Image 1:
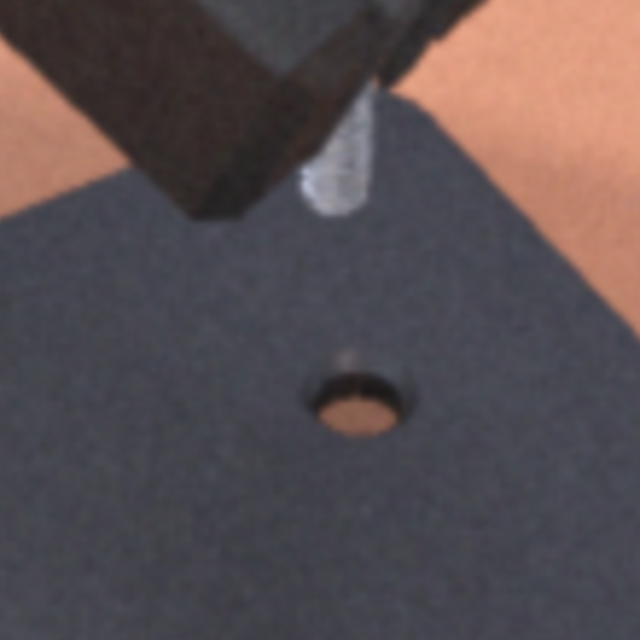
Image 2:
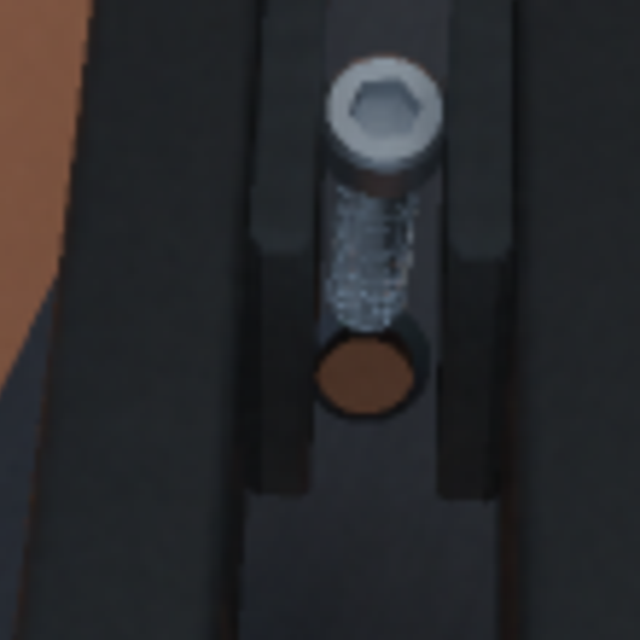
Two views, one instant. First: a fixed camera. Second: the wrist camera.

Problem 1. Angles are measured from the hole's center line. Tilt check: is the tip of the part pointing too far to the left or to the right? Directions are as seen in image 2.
left
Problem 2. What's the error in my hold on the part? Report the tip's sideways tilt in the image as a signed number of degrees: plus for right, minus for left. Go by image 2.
-2°
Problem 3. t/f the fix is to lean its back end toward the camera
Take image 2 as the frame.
true
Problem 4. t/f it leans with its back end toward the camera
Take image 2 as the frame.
false
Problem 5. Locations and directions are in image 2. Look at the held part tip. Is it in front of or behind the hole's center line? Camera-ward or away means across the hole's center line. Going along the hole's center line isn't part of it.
In front
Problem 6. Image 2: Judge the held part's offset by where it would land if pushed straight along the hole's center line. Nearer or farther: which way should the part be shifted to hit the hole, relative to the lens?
Farther
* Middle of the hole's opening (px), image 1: [360, 392]
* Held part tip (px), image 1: [335, 192]
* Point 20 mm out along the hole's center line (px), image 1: [380, 80]
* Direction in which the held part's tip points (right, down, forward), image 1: [-0.04, 0.68, 0.73]
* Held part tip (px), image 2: [366, 298]
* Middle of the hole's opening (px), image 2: [365, 361]
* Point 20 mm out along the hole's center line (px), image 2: [370, 164]
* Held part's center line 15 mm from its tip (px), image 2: [383, 126]
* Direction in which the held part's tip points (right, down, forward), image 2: [-0.09, 0.43, 0.90]
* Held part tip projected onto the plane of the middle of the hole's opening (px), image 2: [363, 407]
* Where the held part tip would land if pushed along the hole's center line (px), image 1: [324, 372]
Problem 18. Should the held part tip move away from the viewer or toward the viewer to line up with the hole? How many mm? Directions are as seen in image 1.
Toward, 1.2 mm
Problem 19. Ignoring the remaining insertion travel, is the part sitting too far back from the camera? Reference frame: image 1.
Yes.
